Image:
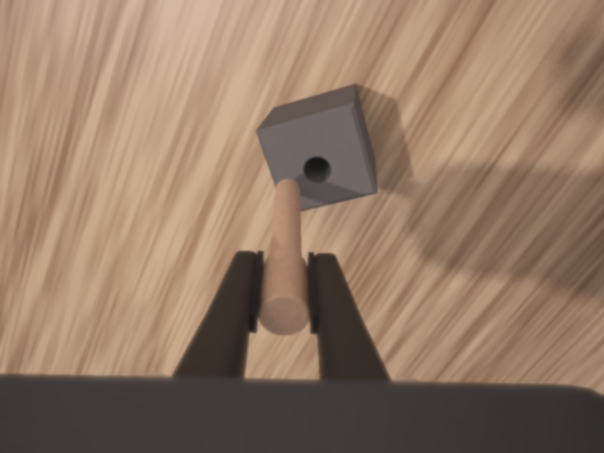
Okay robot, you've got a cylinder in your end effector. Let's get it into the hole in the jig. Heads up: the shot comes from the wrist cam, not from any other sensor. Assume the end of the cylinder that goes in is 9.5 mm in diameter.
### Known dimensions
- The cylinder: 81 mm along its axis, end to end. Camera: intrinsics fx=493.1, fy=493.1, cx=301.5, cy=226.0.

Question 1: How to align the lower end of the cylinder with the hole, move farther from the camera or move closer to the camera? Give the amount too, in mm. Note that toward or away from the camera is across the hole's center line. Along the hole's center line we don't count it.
7 mm closer
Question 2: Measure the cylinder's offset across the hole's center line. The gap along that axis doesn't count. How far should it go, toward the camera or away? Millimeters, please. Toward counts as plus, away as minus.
+7 mm
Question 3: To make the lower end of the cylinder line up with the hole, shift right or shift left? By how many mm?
9 mm right
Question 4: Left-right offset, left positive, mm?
9 mm
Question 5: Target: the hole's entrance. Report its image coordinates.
(317, 170)
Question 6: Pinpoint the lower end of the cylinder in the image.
(287, 190)
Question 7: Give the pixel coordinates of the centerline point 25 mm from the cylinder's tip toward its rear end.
(286, 217)
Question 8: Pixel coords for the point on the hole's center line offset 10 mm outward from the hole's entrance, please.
(314, 178)
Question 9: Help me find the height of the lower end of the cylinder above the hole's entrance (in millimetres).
11
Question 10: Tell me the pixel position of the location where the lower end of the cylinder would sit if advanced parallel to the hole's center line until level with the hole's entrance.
(291, 180)
